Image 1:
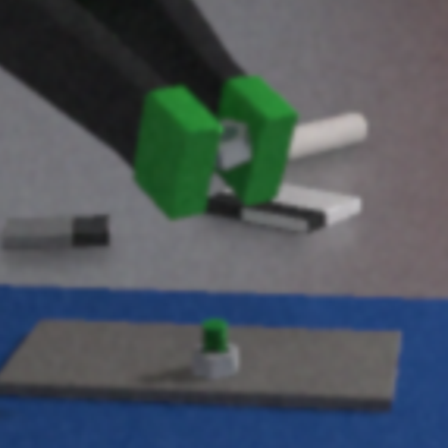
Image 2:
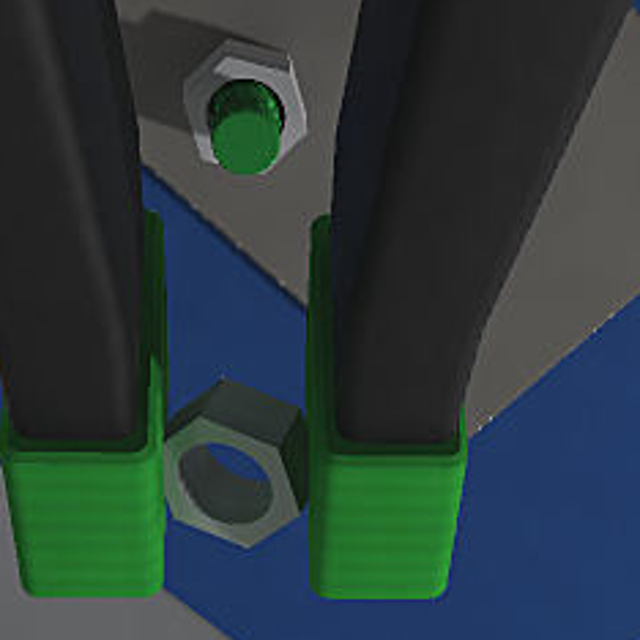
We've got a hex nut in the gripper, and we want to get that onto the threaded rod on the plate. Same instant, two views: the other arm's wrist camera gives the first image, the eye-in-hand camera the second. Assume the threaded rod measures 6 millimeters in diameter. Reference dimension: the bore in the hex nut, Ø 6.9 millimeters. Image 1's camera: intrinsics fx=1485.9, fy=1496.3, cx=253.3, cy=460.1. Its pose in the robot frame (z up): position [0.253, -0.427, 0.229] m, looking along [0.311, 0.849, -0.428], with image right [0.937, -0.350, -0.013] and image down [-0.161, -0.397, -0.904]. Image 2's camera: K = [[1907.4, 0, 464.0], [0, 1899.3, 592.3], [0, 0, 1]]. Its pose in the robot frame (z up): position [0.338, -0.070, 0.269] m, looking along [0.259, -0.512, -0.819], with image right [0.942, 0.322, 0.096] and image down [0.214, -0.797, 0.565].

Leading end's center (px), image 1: (227, 155)
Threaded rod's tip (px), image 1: (214, 323)
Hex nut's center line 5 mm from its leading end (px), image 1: (222, 135)
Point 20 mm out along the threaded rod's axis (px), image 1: (212, 236)
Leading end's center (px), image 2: (249, 441)
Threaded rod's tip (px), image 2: (245, 144)
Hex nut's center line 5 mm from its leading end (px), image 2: (225, 483)
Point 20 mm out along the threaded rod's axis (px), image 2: (246, 241)
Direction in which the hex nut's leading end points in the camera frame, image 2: [0.25, -0.64, 0.73]
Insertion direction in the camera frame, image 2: [-0.10, -0.57, 0.82]
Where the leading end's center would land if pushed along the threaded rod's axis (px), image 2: (248, 216)
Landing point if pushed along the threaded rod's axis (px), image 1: (231, 331)
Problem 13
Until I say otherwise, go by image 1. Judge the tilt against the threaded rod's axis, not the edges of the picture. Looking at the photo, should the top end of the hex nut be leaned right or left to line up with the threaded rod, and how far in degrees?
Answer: Right, 12.0°
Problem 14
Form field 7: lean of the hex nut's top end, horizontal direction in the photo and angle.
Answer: Left, 12.0°
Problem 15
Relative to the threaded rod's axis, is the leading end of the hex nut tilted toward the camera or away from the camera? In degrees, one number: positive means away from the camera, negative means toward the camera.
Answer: 17.8
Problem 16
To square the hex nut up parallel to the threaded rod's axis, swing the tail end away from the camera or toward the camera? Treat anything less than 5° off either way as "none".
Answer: Away
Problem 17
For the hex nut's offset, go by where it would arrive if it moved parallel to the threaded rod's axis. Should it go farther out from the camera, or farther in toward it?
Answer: Farther out from the camera, 5 mm.
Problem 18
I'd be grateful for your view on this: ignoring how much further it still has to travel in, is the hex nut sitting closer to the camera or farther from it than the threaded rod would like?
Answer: closer
